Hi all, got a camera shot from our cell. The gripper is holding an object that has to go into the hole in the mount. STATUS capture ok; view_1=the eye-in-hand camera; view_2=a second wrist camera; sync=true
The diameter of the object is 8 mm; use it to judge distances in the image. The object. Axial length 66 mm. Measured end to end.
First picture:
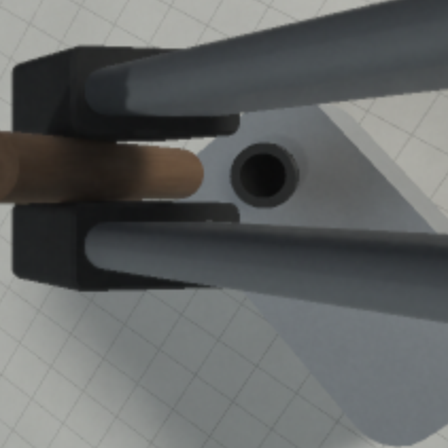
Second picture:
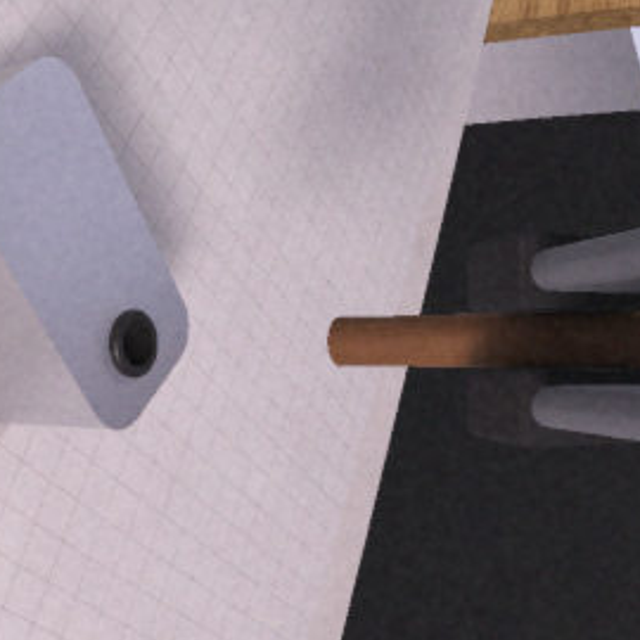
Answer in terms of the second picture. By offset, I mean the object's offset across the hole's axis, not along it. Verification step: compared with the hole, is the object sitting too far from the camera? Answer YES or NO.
YES
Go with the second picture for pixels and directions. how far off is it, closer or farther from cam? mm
farther, 3.4 mm
